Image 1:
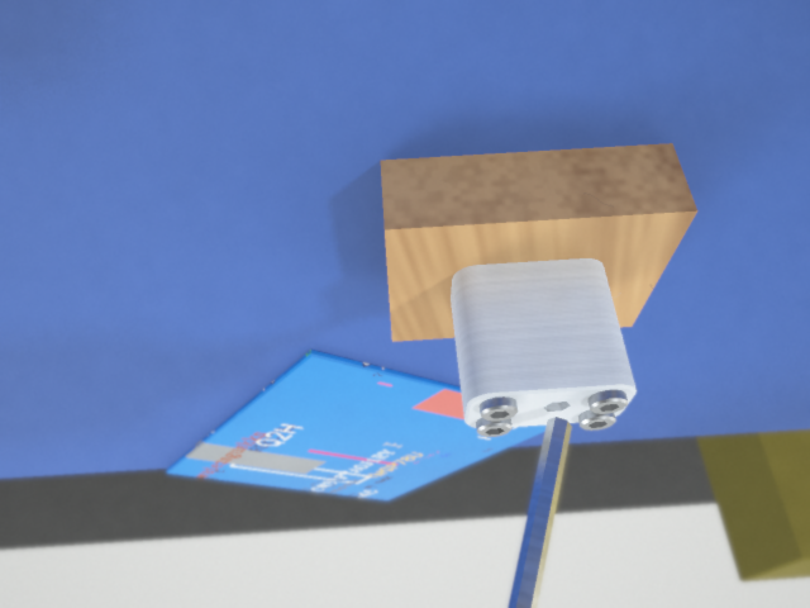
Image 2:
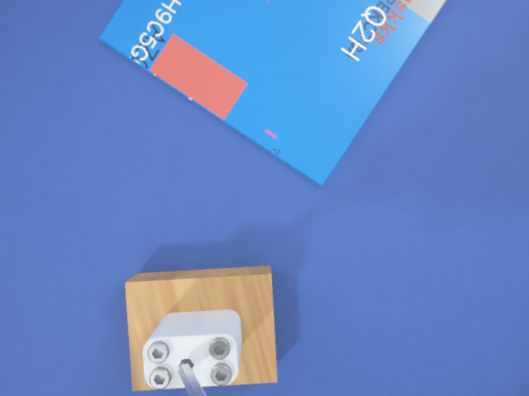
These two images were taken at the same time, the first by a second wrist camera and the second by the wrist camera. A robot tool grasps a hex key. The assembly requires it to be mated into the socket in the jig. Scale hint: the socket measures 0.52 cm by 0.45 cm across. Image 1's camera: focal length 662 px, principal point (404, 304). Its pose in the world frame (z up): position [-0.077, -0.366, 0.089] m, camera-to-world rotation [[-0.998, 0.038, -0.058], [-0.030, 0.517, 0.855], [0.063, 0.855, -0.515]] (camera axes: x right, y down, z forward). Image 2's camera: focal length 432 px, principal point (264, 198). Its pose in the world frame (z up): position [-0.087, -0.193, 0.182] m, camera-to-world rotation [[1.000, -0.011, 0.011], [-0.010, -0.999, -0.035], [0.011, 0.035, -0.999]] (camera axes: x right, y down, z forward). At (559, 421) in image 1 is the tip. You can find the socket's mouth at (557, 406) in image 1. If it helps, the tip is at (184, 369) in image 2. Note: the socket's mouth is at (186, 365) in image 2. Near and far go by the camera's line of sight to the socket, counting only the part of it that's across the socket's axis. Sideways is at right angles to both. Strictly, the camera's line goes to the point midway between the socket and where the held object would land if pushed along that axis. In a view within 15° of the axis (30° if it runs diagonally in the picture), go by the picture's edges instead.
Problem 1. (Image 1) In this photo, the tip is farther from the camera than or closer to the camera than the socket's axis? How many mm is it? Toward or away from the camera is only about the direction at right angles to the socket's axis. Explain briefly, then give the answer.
Image 1: tip at (559, 421), socket at (557, 406)
Image 2: tip at (184, 369), socket at (186, 365)
Let g be the gap along the axis, d the offset away from image 1's camera, and s the offset to the right in image 1
s ≈ 0.0 mm
In image 1 it looks 2.7 mm out along the axis: 0.94 g + 0.35 d = 2.7
In image 2 it looks 1.2 mm out along the axis: 0.42 g - 0.7 d + 0.57 s = 1.2
Solving: g = 2.9 mm, d = 0.0 mm
Answer: 0.0 mm

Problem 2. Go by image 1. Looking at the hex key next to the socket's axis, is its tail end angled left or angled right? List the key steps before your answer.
Tip at (559, 421)
30 mm back along its center line: (525, 591)
If it were straight, that would be at (594, 601)
The difference has a component of 65.8 px left
At about 6.4 px/mm, that's 65.8 / 6.4 = 10.3 mm
Its tail end leans asin(10.3 / 30) = 20° that way, so its tip points right
Answer: Left

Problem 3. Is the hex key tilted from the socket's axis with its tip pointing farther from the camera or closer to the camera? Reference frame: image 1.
Farther
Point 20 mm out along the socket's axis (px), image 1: (578, 517)
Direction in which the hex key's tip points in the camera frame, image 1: [0.30, -0.81, 0.51]
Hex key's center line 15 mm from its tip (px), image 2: (195, 390)
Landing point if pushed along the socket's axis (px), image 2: (186, 365)
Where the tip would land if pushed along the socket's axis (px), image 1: (557, 406)

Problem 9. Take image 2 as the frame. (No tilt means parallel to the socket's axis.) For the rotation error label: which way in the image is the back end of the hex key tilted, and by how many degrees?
Right, 20°

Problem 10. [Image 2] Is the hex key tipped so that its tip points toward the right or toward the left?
Its tip points toward the left.
